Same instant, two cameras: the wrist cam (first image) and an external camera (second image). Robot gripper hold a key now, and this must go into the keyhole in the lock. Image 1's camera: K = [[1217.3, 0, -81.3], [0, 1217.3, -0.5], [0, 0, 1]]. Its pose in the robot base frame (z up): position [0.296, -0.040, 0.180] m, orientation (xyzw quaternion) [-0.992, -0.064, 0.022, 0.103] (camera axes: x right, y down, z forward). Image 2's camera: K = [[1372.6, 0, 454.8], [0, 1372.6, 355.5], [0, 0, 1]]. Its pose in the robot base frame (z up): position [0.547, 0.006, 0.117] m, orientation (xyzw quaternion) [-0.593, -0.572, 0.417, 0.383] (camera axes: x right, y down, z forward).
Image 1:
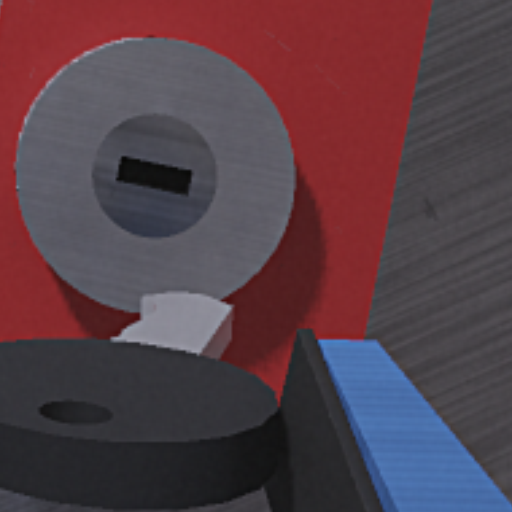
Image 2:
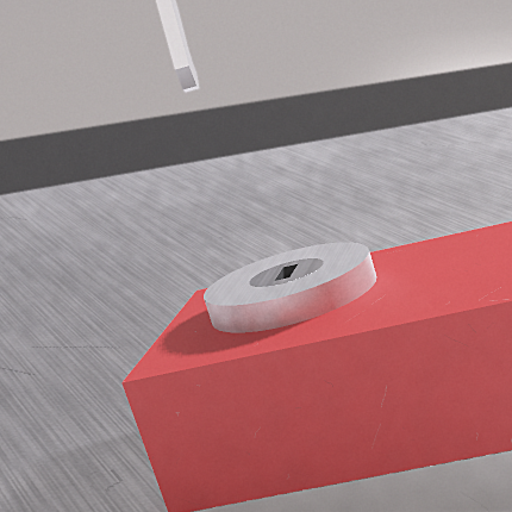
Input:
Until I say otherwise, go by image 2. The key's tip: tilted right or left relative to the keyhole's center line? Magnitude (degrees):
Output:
2° left

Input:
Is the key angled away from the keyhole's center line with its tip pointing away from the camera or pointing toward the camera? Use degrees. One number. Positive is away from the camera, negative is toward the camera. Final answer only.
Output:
-19

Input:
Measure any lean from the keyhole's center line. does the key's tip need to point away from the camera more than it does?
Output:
yes

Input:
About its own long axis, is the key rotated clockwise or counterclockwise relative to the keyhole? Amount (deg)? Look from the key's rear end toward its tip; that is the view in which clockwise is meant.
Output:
10° counterclockwise

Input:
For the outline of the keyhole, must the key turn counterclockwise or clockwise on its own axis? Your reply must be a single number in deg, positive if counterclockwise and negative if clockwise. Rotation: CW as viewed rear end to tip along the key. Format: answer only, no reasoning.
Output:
-10

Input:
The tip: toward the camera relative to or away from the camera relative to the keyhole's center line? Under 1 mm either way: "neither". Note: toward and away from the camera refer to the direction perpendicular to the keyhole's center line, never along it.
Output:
away

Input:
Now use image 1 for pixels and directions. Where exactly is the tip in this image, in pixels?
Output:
(189, 308)

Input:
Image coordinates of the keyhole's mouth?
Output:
(154, 175)

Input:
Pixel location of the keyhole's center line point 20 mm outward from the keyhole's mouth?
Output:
(180, 202)

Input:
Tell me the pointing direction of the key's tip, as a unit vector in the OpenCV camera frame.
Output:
[0.38, 0.02, 0.92]

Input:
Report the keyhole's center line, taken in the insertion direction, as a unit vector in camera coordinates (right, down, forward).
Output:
[0.07, 0.02, 1.00]

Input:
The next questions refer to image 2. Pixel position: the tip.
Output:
(191, 89)

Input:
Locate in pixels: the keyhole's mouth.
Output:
(286, 272)

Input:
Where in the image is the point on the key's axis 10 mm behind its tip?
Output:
(175, 31)

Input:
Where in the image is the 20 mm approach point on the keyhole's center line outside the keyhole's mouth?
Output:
(253, 164)

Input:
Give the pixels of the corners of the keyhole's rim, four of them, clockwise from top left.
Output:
(283, 267), (298, 264), (289, 277), (274, 281)

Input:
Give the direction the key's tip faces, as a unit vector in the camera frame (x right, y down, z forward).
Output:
[0.26, 0.96, 0.02]

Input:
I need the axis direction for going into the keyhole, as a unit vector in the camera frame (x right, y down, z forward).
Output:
[0.24, 0.91, 0.33]

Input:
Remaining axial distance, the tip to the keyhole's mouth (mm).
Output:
34.7 mm

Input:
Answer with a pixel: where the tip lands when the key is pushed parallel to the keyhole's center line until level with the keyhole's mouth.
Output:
(251, 280)

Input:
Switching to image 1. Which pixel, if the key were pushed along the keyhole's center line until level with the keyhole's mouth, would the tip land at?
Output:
(141, 235)

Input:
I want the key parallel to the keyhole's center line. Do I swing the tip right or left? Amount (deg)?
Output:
19° left

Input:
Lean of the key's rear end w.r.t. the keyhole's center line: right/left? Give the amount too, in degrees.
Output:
19° left
